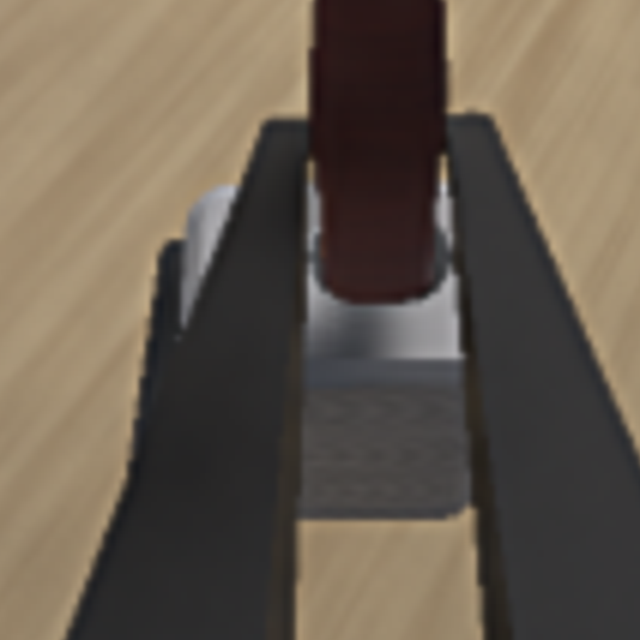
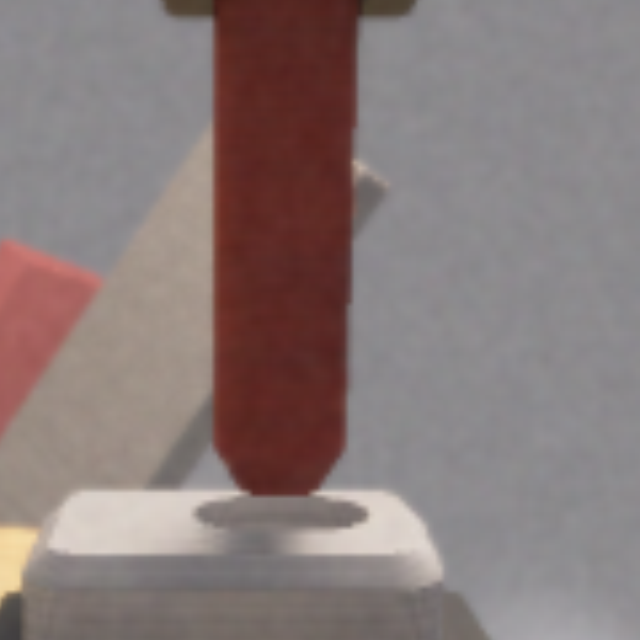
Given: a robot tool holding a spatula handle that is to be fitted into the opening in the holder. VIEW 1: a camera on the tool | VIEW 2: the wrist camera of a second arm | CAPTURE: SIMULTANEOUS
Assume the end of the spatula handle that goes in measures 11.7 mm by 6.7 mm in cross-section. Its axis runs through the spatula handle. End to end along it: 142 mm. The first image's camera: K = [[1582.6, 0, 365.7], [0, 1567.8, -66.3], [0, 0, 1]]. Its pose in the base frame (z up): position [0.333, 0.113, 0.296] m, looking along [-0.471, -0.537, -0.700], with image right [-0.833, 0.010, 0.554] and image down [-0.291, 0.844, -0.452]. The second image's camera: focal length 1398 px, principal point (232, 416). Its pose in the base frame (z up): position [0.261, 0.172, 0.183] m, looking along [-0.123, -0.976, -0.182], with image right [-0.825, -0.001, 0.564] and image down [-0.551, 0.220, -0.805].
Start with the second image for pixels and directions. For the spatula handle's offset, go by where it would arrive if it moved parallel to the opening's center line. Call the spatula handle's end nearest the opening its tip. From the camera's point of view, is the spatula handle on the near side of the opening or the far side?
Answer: The near side.
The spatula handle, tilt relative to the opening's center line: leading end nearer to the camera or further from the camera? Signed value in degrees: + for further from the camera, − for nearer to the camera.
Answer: 2
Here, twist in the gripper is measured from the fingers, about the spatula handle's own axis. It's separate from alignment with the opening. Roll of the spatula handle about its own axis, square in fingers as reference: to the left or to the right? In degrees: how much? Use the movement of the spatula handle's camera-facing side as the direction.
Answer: 0°
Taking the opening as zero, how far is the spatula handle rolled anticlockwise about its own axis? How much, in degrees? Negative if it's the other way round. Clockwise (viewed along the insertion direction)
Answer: 0
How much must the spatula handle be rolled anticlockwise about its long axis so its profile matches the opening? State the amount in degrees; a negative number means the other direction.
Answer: 0
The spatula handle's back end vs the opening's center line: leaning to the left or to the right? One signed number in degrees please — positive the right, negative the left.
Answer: 1
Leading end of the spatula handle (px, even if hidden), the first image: (377, 285)
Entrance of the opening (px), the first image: (380, 256)
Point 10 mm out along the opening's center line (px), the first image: (379, 222)
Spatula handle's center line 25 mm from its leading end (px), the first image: (377, 204)
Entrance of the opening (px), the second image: (281, 513)
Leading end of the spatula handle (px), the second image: (278, 489)
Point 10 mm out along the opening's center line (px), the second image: (281, 406)
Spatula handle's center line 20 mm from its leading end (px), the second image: (282, 263)
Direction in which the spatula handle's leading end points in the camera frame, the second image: [-0.01, 0.97, 0.26]
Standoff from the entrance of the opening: 3.6 mm
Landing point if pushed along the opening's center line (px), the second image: (278, 528)
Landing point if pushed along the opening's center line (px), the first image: (377, 296)
